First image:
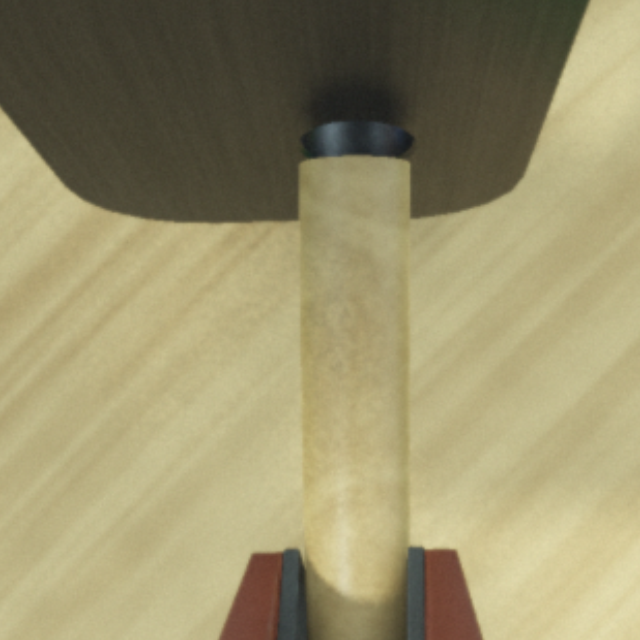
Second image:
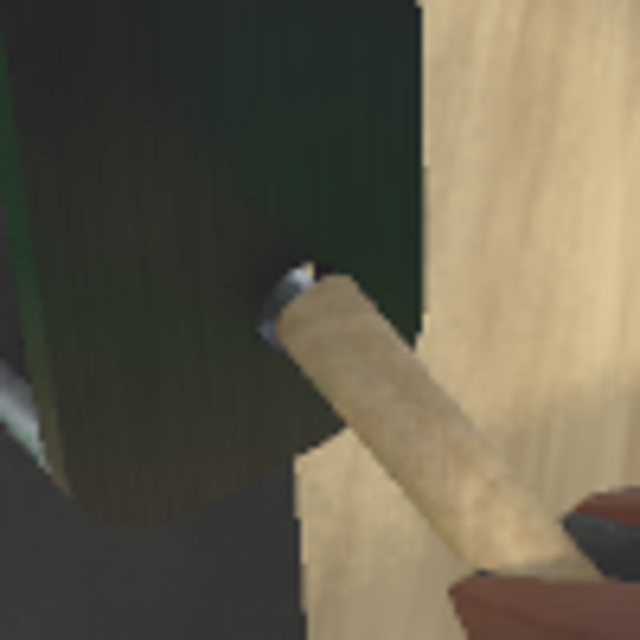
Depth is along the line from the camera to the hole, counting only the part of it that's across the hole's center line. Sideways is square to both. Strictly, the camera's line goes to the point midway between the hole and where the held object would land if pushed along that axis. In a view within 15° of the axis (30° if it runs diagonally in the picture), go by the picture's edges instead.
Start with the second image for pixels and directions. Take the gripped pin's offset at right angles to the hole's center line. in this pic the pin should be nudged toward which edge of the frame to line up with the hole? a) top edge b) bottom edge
b
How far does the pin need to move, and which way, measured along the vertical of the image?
0.9 mm toward the bottom
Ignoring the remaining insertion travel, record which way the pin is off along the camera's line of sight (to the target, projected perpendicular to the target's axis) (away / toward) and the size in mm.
Toward, 1.7 mm
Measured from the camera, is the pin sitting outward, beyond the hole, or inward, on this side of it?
Inward
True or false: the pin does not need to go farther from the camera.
False
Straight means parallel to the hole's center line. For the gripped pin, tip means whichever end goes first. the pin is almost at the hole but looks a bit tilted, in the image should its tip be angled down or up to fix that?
its tip should be angled down.
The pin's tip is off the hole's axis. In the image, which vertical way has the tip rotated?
Up
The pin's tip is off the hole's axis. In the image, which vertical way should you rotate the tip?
Down
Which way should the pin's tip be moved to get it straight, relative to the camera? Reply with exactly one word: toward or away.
away
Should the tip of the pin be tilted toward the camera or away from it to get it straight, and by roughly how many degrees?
Away from the camera, 13°
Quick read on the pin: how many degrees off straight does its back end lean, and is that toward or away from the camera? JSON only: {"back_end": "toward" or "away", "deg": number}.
{"back_end": "away", "deg": 13}
